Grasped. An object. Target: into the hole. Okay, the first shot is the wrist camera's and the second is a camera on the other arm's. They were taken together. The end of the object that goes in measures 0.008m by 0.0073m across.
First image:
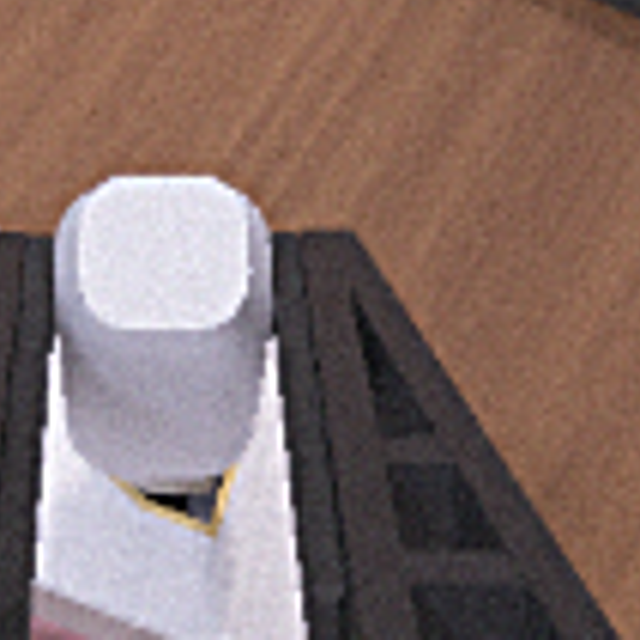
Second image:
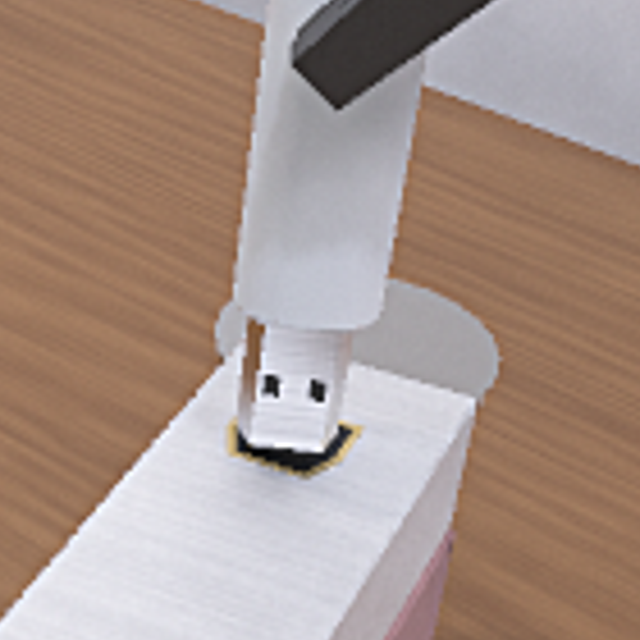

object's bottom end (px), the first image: (159, 429)
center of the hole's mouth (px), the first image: (177, 441)
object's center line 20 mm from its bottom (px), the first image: (161, 357)
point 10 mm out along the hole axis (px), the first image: (175, 406)
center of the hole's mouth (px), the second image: (287, 438)
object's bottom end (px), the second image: (286, 425)
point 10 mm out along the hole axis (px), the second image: (302, 331)
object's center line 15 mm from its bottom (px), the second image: (311, 256)
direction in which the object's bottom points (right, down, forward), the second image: [-0.05, 0.80, 0.60]
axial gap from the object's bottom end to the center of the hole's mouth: 2.0 mm
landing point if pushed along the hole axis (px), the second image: (283, 446)
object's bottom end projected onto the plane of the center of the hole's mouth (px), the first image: (159, 436)
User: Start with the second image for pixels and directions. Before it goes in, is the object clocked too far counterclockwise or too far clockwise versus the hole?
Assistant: counterclockwise
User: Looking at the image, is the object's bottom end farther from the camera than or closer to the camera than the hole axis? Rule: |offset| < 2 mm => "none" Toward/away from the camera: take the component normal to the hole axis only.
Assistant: none
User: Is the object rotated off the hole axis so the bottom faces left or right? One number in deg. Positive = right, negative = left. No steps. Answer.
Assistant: -1
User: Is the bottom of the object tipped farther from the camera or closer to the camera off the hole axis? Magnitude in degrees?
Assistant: 1° closer
